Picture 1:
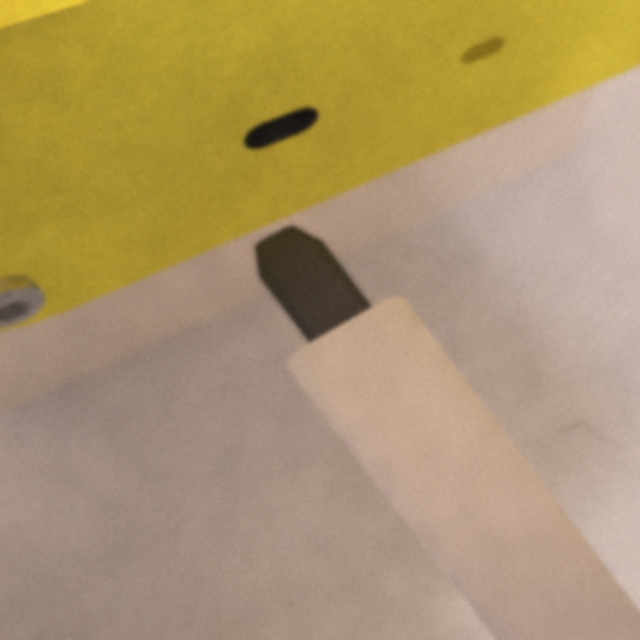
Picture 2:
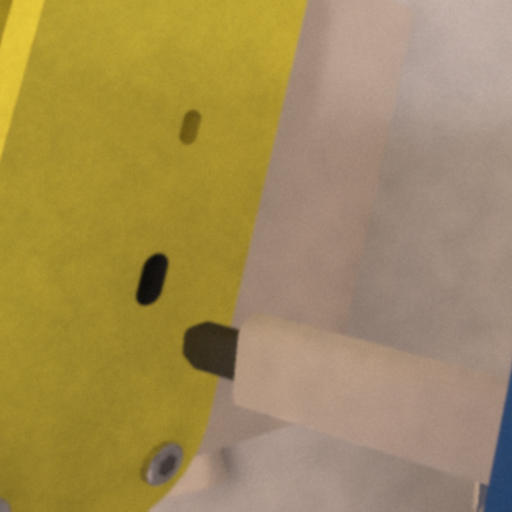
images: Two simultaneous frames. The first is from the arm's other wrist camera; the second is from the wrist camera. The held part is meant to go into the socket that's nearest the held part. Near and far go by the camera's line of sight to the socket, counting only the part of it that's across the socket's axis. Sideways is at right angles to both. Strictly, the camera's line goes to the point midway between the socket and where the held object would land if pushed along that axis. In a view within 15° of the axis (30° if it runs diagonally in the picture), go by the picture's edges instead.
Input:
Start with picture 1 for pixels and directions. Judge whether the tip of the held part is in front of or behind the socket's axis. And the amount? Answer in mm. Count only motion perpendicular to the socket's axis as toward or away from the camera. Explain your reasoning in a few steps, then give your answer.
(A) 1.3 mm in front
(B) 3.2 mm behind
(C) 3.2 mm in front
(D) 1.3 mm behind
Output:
Picture 1: tip at (275, 238), socket at (281, 128)
Picture 2: tip at (189, 341), socket at (152, 279)
Let g be the gap along the axis, d the offset away from picture 1's camera, and s the offset to the right in picture 1
s ≈ -4.4 mm
In picture 1 it looks 5.0 mm out along the axis: 0.89 g + 0.46 d + 0.01 s = 5.0
In picture 2 it looks 4.5 mm across the axis (down is positive): -0.47 d - 0.88 s = 4.5
Solving: g = 6.4 mm, d = -1.3 mm
Final answer: A
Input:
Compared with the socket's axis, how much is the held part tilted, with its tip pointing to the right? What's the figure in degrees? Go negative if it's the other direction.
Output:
-1
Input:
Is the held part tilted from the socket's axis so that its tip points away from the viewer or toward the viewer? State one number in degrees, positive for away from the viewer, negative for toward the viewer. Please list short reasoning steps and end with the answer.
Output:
Tip at (275, 238)
20 mm back along its center line: (467, 491)
If it were straight, that would be at (465, 495)
The difference has a component of 1.6 px toward the viewer
At about 2.64 px/mm, that's 1.6 / 2.64 = 0.6 mm
Its back end leans asin(0.6 / 20) = 2° that way, so its tip points away from the viewer
Final answer: 2
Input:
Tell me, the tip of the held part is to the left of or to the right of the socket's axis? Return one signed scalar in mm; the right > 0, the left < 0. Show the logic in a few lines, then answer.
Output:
Tip at (275, 238), socket at (281, 128)
Gap along the axis ≈ 6.4 mm
Pushed straight in, it lands at (213, 153)
Its miss has a component of 70.8 px to the left
Scale that way ≈ 16.11 px/mm
Offset = 70.8 / 16.11 = 4.4 mm
Final answer: -4.4
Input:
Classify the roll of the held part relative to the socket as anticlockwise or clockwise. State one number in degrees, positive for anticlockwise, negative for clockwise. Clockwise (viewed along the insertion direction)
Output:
9
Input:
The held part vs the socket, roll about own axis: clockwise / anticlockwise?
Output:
Anticlockwise
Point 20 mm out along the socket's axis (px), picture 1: (467, 382)
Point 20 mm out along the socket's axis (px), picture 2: (321, 323)
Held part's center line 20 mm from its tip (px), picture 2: (364, 392)
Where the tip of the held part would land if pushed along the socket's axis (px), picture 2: (138, 326)
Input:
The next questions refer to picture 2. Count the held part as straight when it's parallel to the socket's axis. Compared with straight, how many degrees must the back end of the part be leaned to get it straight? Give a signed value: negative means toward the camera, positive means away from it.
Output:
+2°
